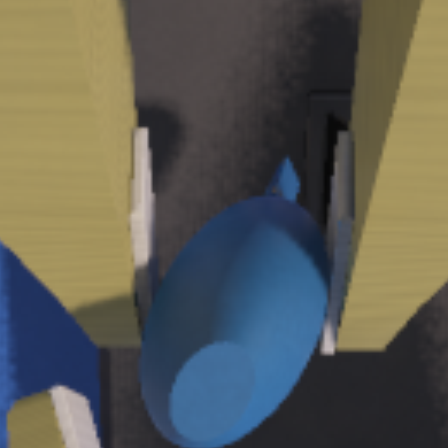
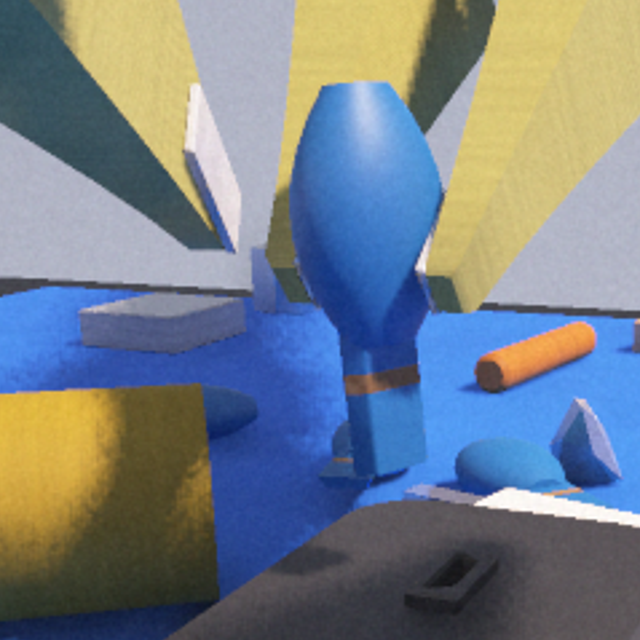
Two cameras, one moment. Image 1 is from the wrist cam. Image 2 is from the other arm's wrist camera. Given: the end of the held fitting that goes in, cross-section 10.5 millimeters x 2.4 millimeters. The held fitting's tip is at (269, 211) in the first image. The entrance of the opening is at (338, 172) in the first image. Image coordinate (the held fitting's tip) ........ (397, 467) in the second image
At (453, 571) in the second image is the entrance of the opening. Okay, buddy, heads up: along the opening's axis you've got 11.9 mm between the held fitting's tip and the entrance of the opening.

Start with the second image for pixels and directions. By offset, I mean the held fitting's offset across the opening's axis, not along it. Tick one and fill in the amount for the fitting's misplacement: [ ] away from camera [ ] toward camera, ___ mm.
Away from camera, 3 mm
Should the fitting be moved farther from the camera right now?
No
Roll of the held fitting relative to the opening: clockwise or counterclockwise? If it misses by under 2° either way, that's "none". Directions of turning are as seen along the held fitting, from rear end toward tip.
Clockwise
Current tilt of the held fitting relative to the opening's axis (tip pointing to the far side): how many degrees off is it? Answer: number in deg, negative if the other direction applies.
-4
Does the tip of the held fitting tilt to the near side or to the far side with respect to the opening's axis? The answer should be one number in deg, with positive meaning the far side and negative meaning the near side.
-4
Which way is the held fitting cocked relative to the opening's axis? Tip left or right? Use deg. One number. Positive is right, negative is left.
5
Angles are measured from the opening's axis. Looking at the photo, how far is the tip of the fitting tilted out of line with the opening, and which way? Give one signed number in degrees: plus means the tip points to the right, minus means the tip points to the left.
5°
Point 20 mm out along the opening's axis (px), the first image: (348, 243)
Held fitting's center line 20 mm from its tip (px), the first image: (245, 286)
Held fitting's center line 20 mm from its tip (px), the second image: (378, 291)
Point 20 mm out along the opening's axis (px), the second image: (452, 403)
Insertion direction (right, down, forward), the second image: [0.00, 0.94, 0.33]
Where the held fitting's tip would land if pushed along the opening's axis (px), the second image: (399, 563)
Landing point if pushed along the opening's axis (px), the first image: (267, 171)
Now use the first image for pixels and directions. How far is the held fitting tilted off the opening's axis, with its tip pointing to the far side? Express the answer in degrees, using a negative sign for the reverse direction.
2
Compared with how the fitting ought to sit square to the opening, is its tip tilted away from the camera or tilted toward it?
Away from the camera
